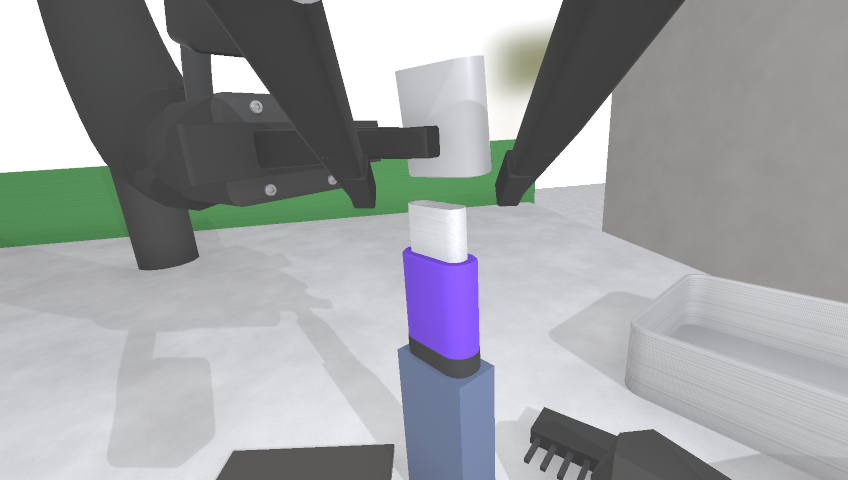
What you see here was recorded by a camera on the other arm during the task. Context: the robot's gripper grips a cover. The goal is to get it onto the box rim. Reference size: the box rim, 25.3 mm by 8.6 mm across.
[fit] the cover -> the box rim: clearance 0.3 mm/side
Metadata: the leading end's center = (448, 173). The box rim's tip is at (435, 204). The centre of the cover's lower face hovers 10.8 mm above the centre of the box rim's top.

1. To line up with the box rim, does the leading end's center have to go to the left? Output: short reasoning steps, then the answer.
Leading end at (448, 173), box rim at (435, 204)
Gap along the axis ≈ 10.8 mm
Pushed straight on, it lands at (450, 204)
Its miss has a component of 14.5 px to the right
Scale that way ≈ 2.89 px/mm
Offset = 14.5 / 2.89 = 5.0 mm
Answer: Yes
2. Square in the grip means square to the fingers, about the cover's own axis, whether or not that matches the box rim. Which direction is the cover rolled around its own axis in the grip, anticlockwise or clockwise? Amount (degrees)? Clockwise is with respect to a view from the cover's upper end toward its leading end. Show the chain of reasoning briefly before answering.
Across its leading end, its midline runs from (414, 172) to (488, 173)
Square in the fingers, that would run from (414, 172) to (488, 173)
So it's rolled about 0°
Answer: 0 degrees
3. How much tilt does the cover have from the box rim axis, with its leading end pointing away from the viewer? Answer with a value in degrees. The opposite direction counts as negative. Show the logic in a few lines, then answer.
If it were straight, the cover would be seen about 84° from end-on
It's seen about 80° from end-on
Its upper end leans 84 - 80 = 4° toward the viewer, so its leading end points away from the viewer
Answer: 4
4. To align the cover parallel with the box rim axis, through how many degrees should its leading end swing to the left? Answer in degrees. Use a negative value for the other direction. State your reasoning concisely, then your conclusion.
Leading end at (448, 173)
30 mm back along its center line: (438, 76)
If it were straight, that would be at (445, 76)
The difference has a component of 6.5 px to the left
At about 3.22 px/mm, that's 6.5 / 3.22 = 2.0 mm
Its upper end leans asin(2.0 / 30) = 4° that way, so its leading end points to the right
Answer: 4
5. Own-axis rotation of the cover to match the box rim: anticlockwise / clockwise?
Clockwise
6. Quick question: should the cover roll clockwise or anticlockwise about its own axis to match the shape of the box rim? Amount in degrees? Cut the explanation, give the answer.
12 degrees clockwise
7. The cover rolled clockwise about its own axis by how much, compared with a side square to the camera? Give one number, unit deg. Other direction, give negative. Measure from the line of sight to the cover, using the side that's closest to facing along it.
35
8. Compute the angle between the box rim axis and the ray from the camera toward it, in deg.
79
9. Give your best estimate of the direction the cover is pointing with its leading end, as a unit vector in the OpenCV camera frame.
[0.13, 0.93, 0.34]
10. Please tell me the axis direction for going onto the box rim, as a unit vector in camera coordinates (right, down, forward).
[0.06, 0.96, 0.27]
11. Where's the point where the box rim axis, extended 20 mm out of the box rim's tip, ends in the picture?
(432, 145)
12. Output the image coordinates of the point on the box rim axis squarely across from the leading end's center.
(434, 173)
